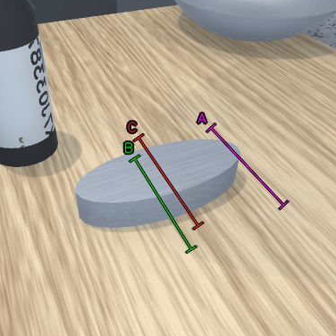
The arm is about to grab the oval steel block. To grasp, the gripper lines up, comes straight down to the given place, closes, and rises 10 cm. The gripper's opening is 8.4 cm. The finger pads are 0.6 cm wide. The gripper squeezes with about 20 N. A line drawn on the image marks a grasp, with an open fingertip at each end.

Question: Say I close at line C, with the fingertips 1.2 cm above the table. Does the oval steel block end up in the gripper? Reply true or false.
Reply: true
